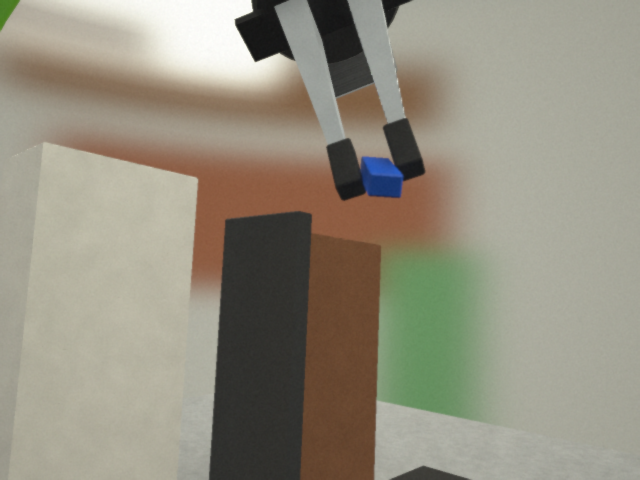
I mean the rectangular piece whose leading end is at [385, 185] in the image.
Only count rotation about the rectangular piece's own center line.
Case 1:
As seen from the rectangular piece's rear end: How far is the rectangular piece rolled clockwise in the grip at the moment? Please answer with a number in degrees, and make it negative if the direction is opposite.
-24

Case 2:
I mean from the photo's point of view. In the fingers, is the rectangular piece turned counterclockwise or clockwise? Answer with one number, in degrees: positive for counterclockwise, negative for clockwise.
-24

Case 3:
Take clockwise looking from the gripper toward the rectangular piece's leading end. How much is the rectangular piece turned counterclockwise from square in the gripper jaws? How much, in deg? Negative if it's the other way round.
24

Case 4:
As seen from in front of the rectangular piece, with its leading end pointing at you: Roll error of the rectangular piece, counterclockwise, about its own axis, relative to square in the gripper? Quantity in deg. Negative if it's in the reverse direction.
-24
